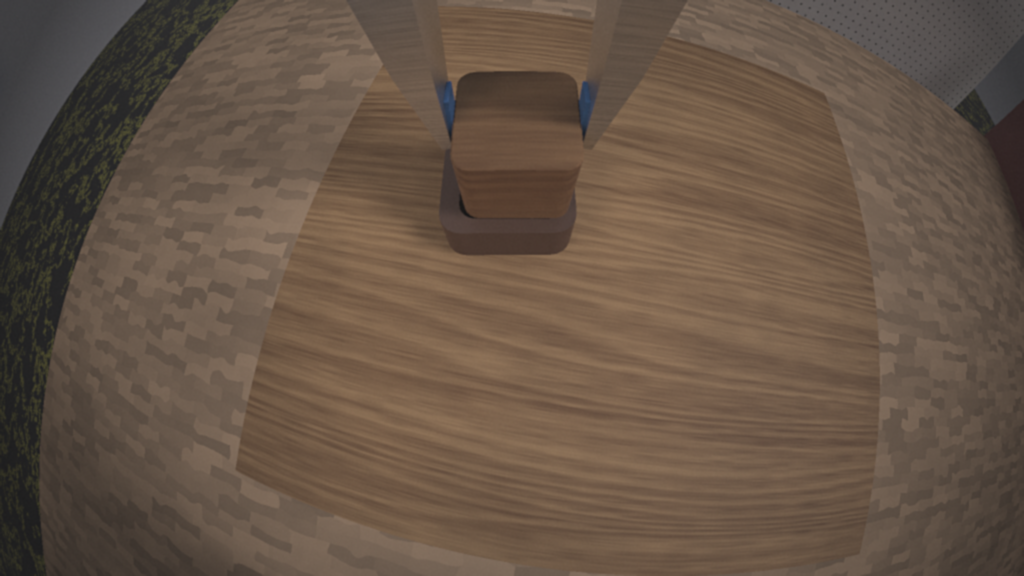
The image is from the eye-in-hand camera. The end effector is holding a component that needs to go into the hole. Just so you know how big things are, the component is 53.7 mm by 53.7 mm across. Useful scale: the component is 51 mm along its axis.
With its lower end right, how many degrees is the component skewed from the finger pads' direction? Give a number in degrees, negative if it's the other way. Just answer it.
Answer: 0
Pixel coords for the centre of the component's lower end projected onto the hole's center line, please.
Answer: [512, 170]
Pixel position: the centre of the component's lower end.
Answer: [516, 172]
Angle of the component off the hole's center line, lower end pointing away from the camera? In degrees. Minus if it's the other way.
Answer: 6
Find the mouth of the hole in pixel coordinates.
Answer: [512, 173]
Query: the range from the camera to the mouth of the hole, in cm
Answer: 21.6 cm
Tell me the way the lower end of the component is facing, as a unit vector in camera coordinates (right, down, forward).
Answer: [0.00, 0.21, 0.98]
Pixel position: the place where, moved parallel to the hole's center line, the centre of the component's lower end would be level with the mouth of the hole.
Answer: [516, 175]
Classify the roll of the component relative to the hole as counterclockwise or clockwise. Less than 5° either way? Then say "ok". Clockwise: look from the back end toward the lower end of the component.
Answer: ok
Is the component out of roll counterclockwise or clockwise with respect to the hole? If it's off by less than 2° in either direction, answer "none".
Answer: none
